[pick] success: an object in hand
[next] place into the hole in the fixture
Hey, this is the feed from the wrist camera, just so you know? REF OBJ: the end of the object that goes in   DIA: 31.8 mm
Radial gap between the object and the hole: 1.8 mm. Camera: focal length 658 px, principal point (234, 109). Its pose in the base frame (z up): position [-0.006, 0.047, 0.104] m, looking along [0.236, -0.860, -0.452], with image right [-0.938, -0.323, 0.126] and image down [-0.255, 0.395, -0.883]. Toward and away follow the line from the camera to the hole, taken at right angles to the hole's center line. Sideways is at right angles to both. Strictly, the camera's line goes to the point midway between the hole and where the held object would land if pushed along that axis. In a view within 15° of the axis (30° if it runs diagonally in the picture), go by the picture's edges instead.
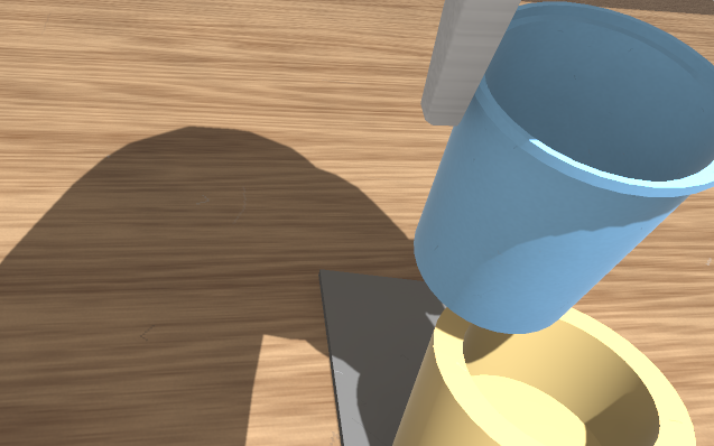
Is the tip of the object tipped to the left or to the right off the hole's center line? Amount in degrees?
left, 8°

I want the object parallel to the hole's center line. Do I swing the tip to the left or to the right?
right

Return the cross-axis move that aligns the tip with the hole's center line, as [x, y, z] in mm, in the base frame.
[-15.8, 12.3, 0.0]

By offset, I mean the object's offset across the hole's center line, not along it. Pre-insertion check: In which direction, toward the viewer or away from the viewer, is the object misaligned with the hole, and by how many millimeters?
Away from the viewer, 7 mm

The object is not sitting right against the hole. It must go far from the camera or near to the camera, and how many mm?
Near to the camera, by 7 mm.

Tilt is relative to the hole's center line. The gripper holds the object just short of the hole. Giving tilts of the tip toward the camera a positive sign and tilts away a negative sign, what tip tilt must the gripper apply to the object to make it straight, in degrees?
+18°

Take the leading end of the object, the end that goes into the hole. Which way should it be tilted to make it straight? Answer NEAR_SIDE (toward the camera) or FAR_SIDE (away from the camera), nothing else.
NEAR_SIDE

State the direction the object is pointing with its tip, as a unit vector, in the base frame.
[0.04, -0.34, -0.94]

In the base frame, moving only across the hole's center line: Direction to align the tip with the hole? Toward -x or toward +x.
-x

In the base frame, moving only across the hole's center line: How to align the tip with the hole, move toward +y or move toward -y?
+y

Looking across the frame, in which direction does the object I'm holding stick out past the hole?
To the left.

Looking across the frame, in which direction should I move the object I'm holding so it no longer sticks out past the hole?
To the right.

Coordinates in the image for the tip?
(492, 259)

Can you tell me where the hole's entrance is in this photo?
(556, 376)

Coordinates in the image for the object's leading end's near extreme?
(458, 315)

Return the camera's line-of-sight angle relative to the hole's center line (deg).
51°

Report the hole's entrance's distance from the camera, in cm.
14.9 cm

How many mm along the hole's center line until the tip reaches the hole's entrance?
13 mm

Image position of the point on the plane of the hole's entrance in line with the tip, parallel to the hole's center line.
(473, 307)

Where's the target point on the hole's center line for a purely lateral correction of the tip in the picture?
(582, 326)
